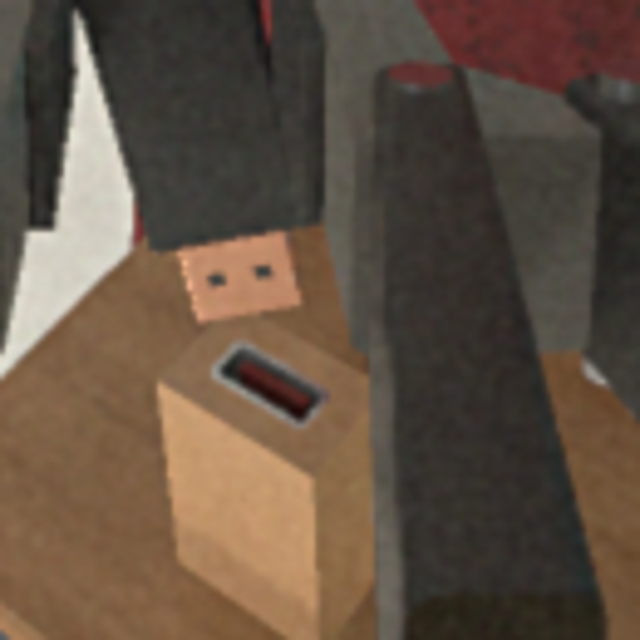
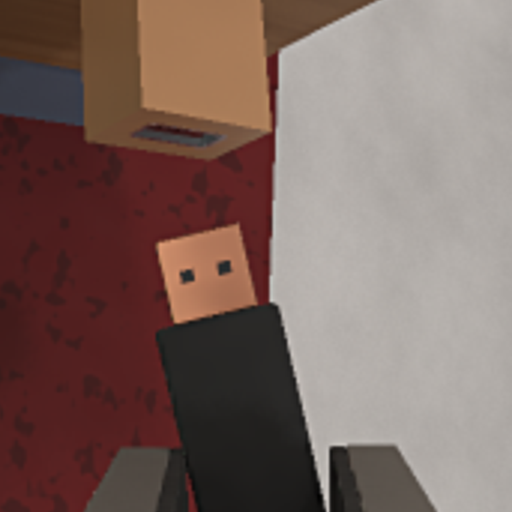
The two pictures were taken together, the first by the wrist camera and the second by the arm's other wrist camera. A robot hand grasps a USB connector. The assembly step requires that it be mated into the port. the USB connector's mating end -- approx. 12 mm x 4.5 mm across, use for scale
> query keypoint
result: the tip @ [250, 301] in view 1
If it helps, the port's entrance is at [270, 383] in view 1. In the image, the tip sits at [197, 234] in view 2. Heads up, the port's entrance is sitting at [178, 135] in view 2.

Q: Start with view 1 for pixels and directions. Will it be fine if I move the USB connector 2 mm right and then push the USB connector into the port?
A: Not yet. Tilt the USB connector's back end 9° right and 8° closer to the camera, pivoting on its tip. Roll it 39° clockwise, as seen from its back end. Then make that move, and slide it straight in.
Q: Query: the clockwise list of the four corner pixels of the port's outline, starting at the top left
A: [240, 345], [325, 394], [301, 424], [215, 372]
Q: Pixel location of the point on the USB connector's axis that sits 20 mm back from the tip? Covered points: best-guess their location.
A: [212, 160]
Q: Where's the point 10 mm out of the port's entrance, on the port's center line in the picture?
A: [266, 327]
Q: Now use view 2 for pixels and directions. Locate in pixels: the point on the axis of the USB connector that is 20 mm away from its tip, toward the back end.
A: [229, 371]
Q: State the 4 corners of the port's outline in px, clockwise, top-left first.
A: [133, 135], [152, 124], [223, 136], [203, 146]
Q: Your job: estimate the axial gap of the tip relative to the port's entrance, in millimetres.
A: 15
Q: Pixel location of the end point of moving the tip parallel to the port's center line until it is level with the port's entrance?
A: [190, 134]
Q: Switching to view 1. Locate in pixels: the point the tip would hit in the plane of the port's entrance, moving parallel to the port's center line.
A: [255, 386]
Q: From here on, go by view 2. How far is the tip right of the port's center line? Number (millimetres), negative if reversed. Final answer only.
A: +2
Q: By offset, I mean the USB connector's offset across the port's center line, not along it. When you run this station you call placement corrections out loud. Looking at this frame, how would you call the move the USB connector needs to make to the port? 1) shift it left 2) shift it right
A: 1
